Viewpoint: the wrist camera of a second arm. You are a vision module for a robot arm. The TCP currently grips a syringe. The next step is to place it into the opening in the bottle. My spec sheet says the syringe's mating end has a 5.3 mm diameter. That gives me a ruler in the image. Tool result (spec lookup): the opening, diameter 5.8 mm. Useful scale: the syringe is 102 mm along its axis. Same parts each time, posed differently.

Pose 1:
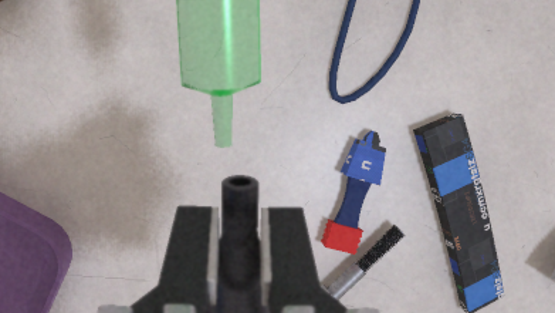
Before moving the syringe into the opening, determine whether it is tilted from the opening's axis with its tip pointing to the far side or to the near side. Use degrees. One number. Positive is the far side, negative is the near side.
-2
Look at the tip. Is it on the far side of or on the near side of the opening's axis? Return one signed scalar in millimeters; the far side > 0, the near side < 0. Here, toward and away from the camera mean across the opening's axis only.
1.8
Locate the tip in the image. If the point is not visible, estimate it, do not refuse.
x=223, y=145
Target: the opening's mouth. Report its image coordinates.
x=240, y=181

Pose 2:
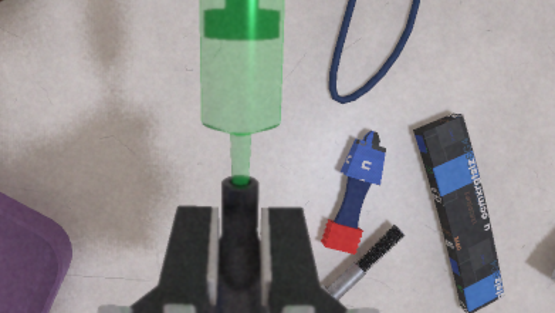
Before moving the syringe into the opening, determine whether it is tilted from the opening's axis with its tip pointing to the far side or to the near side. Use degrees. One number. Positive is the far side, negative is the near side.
0
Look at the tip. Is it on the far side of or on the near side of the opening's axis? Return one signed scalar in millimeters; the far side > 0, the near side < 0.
0.0
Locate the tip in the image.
x=240, y=181
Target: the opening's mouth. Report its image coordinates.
x=240, y=181

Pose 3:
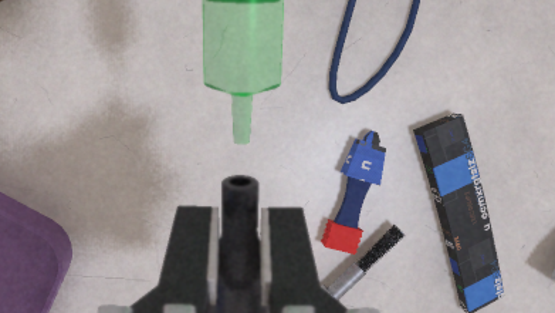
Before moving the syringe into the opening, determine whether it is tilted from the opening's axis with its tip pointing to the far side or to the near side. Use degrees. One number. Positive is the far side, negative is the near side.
3
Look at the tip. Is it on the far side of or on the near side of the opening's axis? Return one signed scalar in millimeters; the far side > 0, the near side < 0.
6.8
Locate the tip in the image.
x=241, y=141
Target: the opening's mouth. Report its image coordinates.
x=240, y=181

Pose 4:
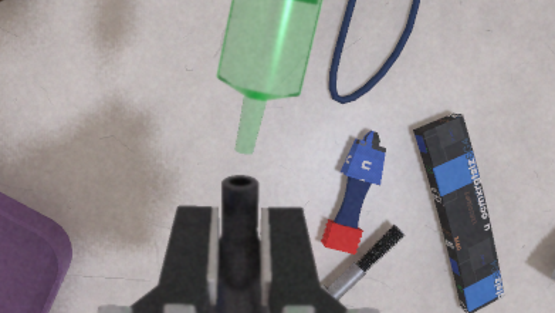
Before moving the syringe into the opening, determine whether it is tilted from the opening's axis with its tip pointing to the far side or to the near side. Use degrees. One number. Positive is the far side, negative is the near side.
-4
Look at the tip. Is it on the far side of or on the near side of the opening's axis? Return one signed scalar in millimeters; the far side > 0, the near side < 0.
-6.7
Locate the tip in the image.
x=243, y=151
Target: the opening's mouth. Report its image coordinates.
x=240, y=181

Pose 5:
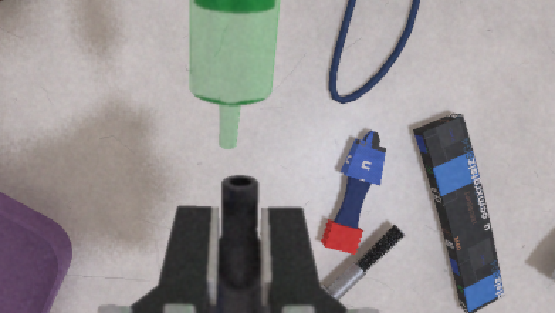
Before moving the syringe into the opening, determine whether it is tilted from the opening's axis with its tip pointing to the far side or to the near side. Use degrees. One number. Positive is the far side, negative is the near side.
13
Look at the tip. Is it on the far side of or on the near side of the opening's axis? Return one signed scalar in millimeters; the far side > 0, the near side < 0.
1.5
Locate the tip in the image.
x=227, y=144
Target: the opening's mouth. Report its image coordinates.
x=240, y=181

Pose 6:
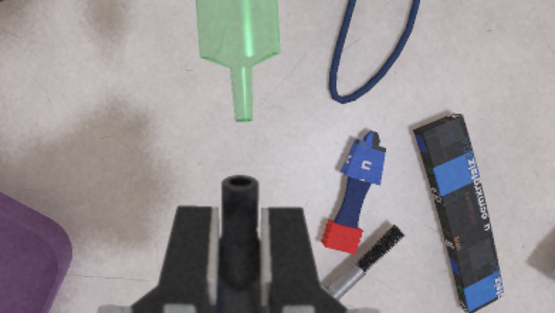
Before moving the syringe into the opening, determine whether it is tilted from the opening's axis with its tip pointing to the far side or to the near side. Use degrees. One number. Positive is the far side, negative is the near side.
-7
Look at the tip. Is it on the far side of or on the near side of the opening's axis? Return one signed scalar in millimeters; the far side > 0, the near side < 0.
1.3
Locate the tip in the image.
x=244, y=120
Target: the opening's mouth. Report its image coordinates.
x=240, y=181

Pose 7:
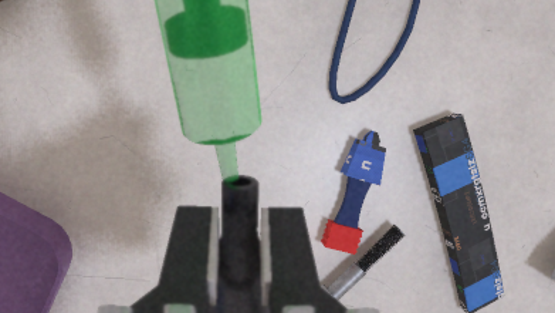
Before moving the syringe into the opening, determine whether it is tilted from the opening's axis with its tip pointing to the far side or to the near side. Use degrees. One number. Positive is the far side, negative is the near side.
14
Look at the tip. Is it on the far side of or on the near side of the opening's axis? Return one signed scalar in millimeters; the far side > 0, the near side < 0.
1.7
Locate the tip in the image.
x=230, y=176
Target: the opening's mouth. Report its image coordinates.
x=240, y=181

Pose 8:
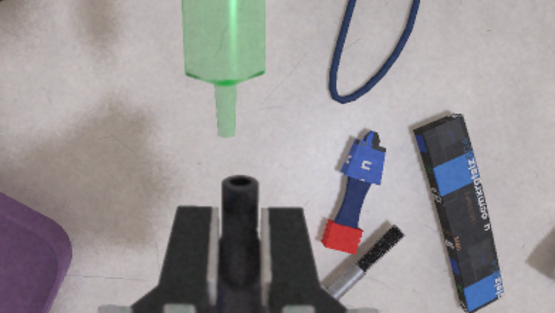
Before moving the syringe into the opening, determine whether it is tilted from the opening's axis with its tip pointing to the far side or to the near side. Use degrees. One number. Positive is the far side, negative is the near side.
0
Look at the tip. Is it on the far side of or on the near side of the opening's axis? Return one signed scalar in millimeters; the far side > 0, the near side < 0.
1.8
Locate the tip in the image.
x=226, y=135
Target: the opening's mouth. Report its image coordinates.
x=240, y=181
